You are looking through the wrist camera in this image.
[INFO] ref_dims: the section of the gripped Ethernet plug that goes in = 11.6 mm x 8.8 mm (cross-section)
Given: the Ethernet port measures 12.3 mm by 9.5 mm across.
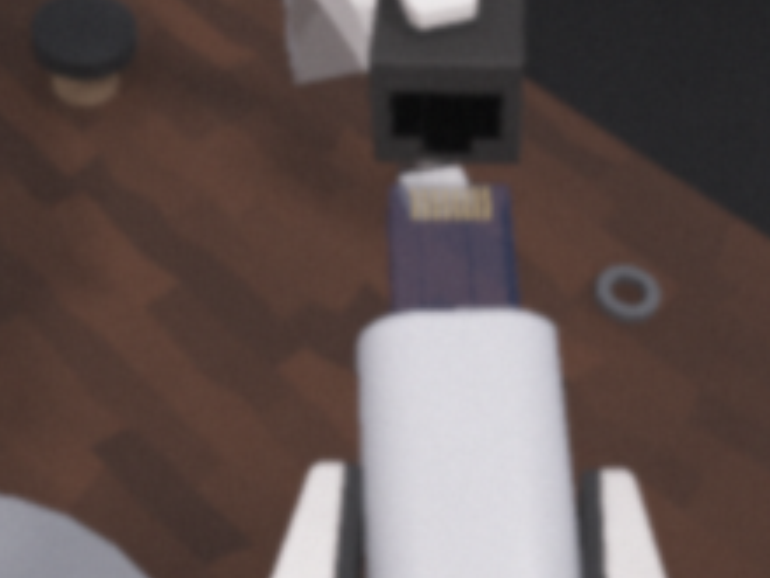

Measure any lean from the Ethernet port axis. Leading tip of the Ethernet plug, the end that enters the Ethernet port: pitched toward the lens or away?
Toward the lens

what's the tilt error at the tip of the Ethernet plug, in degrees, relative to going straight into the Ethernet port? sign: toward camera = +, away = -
+14°

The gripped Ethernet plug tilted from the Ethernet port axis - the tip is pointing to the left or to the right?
Left

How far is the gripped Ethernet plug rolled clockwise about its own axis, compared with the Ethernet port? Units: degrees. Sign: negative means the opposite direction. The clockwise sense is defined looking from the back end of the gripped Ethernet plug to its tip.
6

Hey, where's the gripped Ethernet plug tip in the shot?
[446, 198]

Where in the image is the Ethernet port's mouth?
[446, 116]

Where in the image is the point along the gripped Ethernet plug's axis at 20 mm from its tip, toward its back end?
[459, 387]

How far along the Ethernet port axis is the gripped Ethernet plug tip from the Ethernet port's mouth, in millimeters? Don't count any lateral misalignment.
13.3 mm

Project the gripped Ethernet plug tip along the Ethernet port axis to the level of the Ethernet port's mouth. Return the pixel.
[451, 106]
